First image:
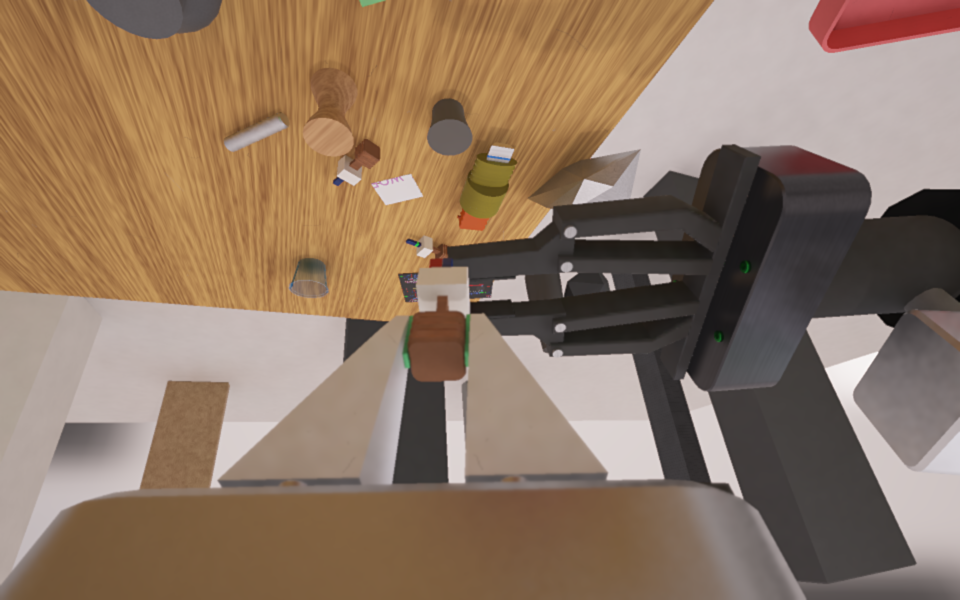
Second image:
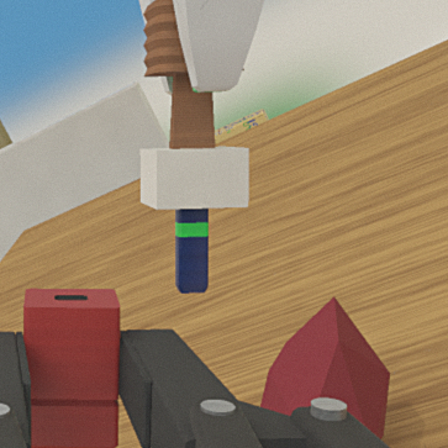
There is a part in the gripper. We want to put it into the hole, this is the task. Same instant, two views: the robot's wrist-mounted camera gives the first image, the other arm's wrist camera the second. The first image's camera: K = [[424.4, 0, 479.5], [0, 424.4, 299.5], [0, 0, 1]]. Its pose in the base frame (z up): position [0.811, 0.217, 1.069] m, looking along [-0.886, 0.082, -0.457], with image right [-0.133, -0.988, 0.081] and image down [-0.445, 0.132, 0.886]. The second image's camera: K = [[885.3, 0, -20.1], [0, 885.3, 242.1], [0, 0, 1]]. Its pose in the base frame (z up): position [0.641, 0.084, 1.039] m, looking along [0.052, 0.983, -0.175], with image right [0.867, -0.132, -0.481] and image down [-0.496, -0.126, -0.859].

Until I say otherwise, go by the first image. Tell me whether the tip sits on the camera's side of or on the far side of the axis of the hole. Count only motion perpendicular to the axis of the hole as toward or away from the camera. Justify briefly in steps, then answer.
The first image: tip at x=448, y=263, hole at x=446, y=309
The second image: tip at x=191, y=291, hole at x=71, y=297
Let g be the gap along the axis, d the offset away from the first image's camera, and s the offset to the right in the first image
s ≈ 0.2 mm
In the first image it looks -17.2 mm out along the axis: 0.59 g + 0.81 d = -17.2
In the second image it looks 1.3 mm out along the axis: 0.97 g - 0.23 s = 1.3
Solving: g = 1.4 mm, d = -22.2 mm
Answer: camera's side
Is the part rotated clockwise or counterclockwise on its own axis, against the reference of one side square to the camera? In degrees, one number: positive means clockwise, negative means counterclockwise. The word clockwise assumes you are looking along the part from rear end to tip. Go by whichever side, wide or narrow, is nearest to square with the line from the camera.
-9
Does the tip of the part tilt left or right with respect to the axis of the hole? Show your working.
Tip at x=448, y=263
50 mm back along its center line: x=437, y=356
If it were straight, that would be at x=445, y=353
The difference has a component of 7.6 px left
At about 3.66 px/mm, that's 7.6 / 3.66 = 2.1 mm
Its rear end leans asin(2.1 / 50) = 2° that way, so its tip points right
Answer: right
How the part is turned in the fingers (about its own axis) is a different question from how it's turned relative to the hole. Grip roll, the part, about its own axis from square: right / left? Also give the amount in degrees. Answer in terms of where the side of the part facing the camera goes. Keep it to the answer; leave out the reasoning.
0°
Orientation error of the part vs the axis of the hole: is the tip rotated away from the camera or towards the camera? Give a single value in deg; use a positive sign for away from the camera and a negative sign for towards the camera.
-1
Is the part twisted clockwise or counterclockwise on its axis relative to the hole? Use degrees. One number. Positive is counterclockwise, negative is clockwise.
+5
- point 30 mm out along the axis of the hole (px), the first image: x=444, y=360
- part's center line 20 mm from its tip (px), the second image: x=191, y=184
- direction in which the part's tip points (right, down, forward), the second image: [0.03, 0.99, 0.13]
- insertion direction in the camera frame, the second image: [0.01, 0.99, 0.17]
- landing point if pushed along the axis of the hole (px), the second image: x=191, y=299
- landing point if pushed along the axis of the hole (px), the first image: x=448, y=261
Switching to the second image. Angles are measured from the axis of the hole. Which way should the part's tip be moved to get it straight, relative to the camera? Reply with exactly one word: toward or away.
away
